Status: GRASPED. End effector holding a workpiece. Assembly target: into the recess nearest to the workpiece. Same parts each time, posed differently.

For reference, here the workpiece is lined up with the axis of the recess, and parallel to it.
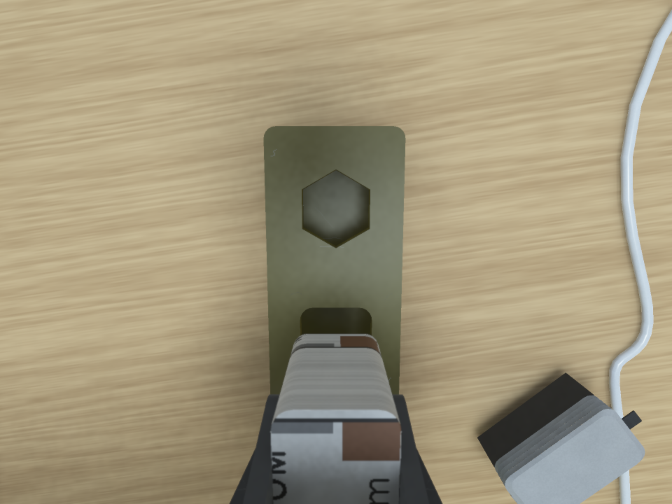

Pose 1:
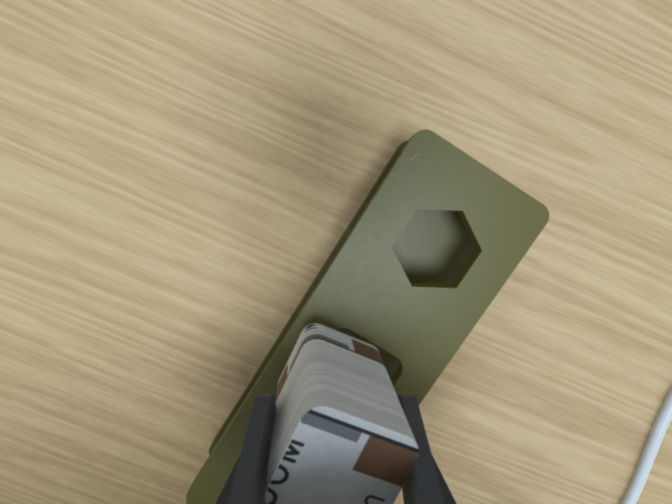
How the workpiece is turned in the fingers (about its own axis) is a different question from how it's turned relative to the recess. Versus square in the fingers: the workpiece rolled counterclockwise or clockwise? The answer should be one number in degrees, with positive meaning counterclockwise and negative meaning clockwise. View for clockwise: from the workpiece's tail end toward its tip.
-25.0
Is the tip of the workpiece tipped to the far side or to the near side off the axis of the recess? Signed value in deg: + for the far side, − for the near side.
-3.3
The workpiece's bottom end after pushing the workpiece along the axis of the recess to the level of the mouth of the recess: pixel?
(329, 362)

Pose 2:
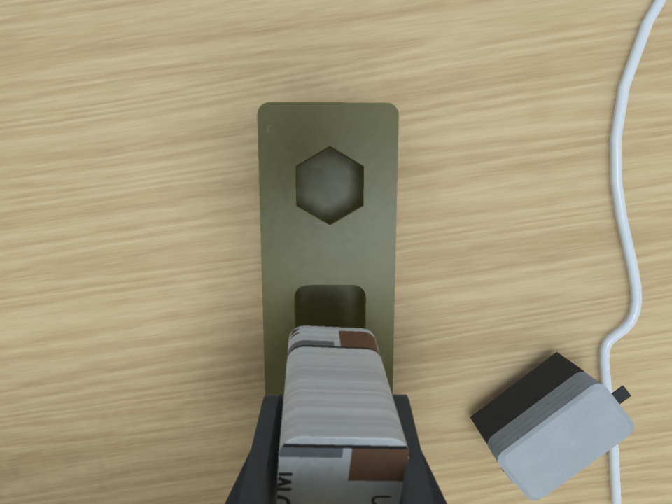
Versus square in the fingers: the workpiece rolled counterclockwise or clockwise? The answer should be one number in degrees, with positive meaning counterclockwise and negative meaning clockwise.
-5.1
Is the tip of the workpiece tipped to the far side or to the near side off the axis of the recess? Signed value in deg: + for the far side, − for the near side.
-10.4
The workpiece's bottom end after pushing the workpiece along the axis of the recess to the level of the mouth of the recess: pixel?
(329, 332)

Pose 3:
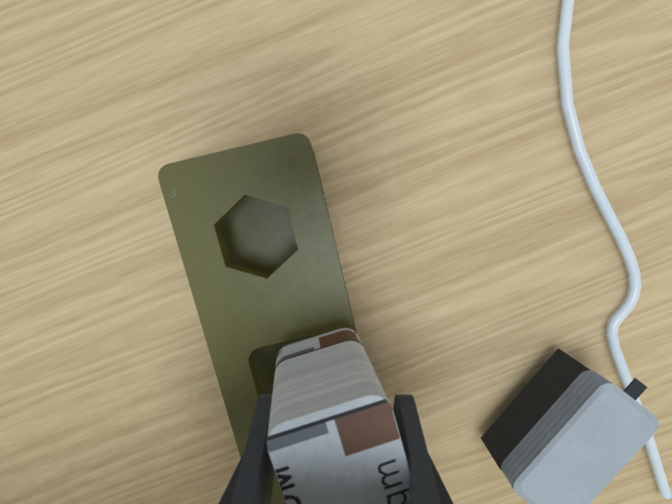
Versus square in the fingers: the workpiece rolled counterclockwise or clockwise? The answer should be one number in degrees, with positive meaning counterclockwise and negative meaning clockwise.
15.7
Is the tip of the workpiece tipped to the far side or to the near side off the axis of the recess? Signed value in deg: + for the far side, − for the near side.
1.6
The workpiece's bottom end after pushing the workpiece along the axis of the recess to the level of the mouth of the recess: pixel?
(326, 359)

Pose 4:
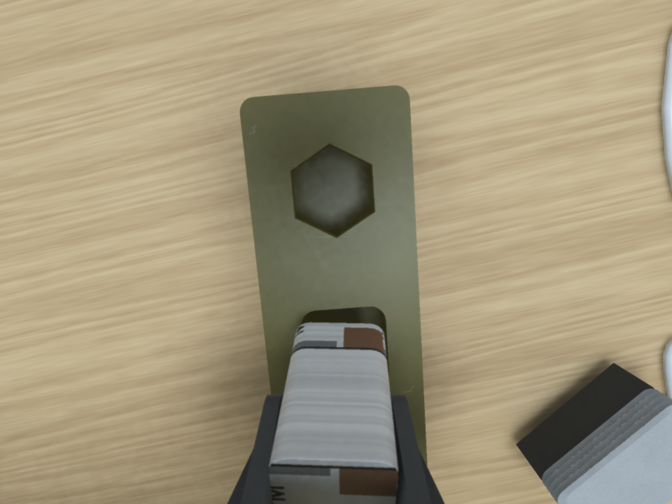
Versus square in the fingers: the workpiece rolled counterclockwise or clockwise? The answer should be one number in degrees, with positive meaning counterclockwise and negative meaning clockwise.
0.4
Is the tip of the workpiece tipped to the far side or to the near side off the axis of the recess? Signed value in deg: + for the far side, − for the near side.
-18.6
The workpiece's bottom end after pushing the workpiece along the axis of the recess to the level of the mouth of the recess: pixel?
(339, 350)
